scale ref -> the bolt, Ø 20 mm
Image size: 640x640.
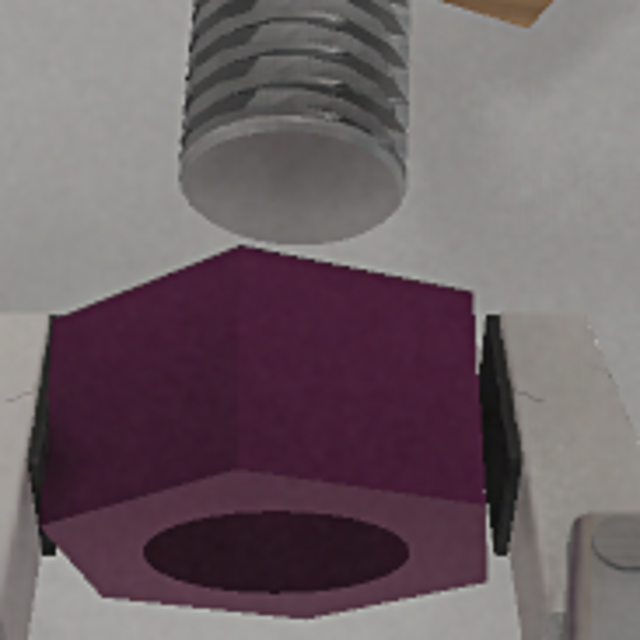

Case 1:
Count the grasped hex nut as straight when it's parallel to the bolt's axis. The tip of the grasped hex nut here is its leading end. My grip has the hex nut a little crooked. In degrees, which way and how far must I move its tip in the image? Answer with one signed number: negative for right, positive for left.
-3°
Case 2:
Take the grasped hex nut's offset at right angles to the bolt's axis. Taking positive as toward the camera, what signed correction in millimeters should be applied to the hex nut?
+0.9 mm
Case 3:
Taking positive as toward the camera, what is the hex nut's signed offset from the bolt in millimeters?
-0.9 mm
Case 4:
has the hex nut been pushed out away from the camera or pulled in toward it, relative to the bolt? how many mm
pushed out away from the camera, 0.9 mm
